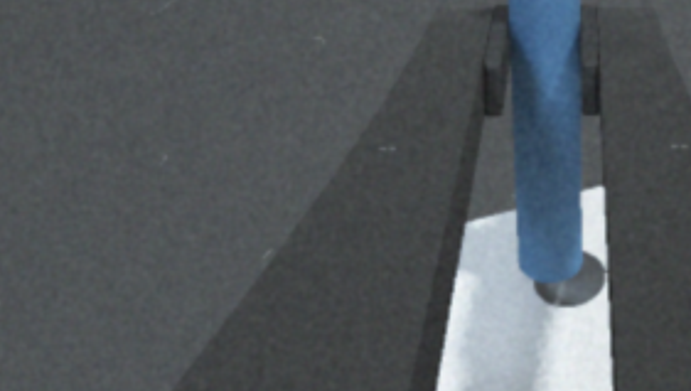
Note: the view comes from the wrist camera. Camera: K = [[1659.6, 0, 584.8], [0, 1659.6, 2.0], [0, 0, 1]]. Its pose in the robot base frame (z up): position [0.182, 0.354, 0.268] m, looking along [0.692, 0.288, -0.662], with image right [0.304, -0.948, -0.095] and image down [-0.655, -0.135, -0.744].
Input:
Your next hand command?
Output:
Swing the gripped object's tail end 6.1° to the left and 6.4° toward the viewer, pivoting on its tip. Move the gripped object 0.0015 m to the right and 0.0020 m toward the viewer. Then guide it straight in.
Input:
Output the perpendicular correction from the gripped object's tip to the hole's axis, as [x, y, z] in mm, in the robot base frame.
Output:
[-1.1, -2.2, 0.0]
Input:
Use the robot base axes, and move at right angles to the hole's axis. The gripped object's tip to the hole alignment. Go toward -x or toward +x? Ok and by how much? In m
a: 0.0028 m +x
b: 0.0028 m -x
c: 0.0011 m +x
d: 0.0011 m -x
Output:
d
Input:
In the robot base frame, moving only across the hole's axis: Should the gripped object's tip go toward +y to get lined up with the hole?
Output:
No
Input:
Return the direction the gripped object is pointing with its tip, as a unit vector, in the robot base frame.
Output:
[-0.15, 0.05, -0.99]
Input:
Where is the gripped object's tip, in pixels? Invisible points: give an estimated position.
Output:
(550, 260)
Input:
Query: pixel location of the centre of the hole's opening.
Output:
(569, 278)
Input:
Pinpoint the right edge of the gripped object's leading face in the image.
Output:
(582, 257)
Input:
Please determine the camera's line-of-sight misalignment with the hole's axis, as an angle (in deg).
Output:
39.3
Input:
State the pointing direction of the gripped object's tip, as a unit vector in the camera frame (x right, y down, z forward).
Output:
[0.00, 0.82, 0.57]
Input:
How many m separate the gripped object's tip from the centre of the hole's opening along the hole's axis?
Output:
0.0006 m
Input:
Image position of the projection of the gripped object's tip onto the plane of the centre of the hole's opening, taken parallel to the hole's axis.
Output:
(551, 264)
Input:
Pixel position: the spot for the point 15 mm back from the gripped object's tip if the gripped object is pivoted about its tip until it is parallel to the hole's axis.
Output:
(531, 149)
